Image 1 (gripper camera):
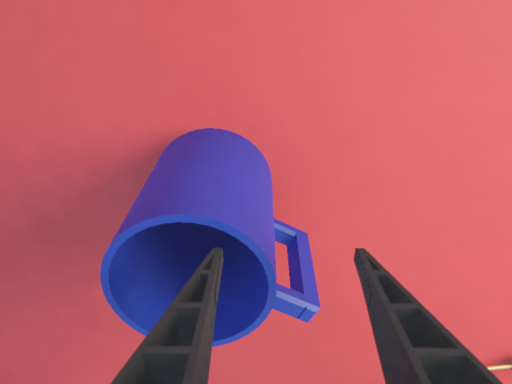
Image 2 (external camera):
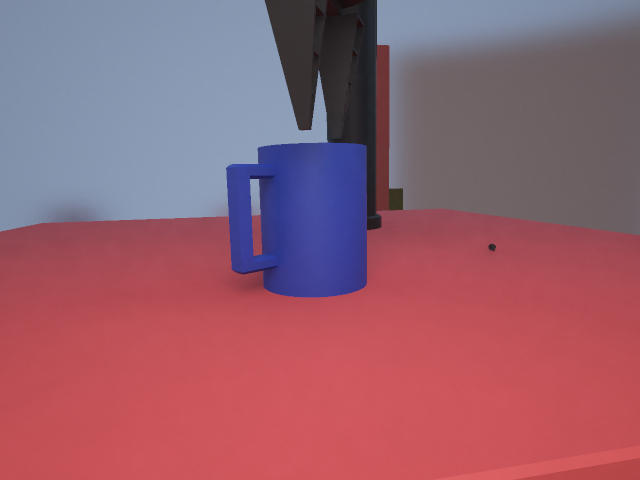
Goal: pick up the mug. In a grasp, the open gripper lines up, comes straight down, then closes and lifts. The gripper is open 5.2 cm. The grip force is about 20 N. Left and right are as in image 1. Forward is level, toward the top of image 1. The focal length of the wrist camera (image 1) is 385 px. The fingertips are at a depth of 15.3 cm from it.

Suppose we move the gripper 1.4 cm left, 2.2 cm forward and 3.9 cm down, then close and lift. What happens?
A finger hits the mug on the way in.
